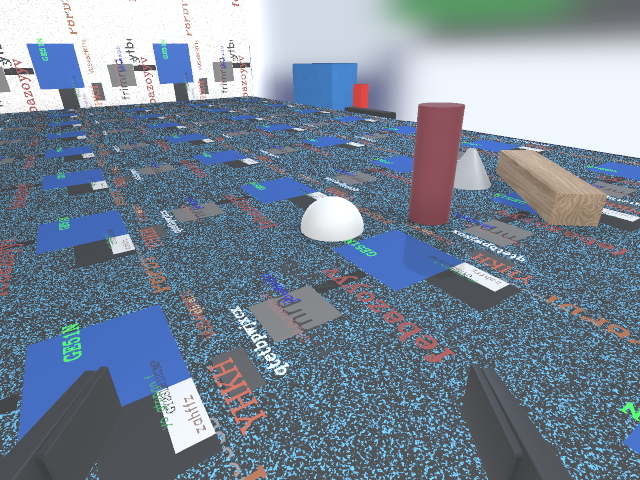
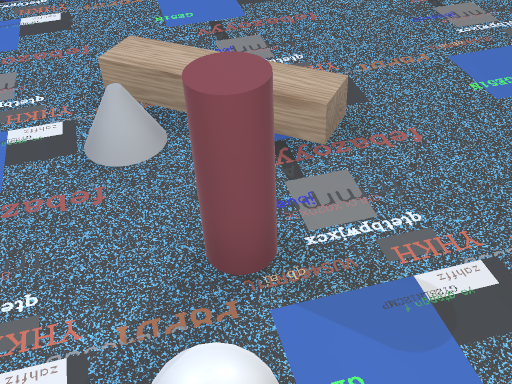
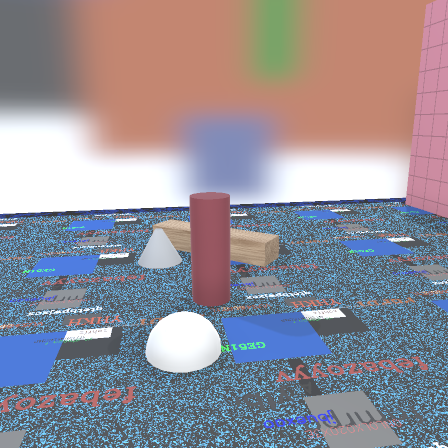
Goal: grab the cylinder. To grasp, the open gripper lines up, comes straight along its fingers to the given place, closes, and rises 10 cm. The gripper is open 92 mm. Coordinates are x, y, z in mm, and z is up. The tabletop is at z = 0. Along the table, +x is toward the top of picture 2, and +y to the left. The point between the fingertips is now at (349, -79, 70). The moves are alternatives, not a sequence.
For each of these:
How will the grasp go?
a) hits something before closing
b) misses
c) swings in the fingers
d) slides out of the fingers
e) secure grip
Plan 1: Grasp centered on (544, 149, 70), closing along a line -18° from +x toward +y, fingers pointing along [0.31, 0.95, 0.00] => e
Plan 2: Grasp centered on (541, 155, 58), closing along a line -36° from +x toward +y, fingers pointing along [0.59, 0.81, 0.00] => e
